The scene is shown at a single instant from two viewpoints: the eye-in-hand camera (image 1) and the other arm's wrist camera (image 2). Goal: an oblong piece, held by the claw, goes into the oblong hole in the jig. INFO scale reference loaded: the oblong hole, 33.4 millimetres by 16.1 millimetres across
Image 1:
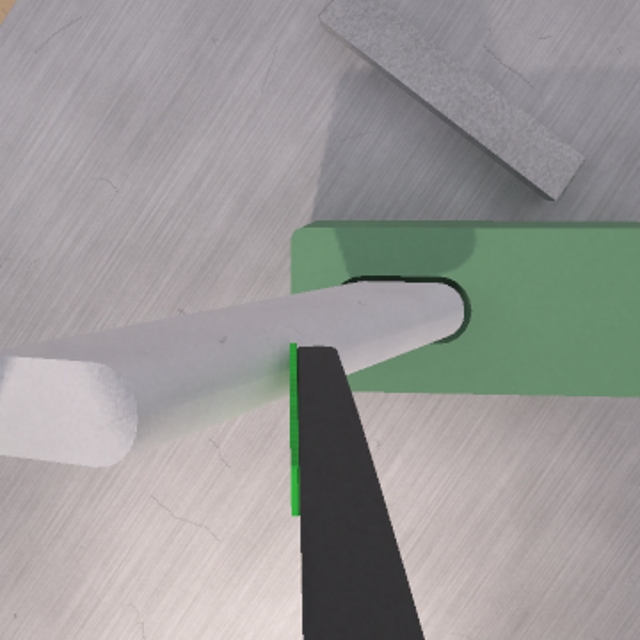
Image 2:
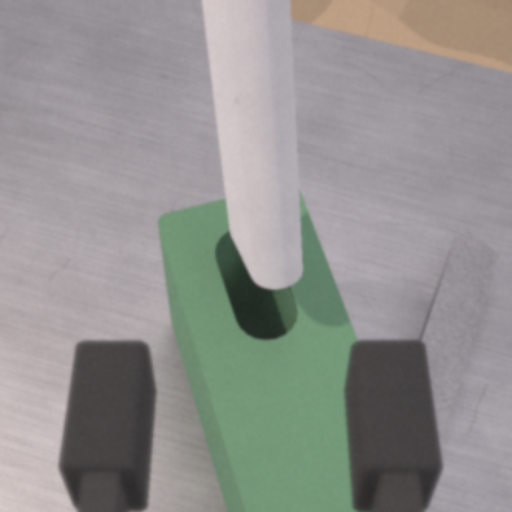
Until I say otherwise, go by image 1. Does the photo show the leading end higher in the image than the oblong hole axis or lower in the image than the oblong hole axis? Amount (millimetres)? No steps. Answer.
higher, 1.9 mm

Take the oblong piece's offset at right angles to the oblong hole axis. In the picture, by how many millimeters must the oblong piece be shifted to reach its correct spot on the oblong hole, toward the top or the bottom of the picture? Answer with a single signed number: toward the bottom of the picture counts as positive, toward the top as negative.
+1.9 mm

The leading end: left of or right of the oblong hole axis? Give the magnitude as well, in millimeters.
left, 0.2 mm

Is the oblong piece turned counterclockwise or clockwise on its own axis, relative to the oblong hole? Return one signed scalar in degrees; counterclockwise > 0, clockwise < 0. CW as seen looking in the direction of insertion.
1.0

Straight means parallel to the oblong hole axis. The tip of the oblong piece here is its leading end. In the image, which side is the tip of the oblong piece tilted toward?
Right

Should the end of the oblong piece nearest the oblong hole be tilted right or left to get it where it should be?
left
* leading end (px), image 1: [400, 308]
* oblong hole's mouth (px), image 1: [400, 309]
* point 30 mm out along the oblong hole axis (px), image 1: [402, 326]
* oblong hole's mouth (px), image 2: [255, 281]
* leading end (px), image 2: [265, 249]
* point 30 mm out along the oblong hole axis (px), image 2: [260, 218]
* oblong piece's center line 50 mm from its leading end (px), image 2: [248, 52]
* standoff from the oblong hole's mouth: 15.0 mm
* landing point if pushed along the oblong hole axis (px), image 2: [262, 279]
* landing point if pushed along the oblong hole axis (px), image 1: [399, 301]

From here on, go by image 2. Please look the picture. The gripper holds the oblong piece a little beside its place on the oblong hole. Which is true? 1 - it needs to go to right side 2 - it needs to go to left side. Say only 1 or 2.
2

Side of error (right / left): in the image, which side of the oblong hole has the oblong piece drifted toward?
Right
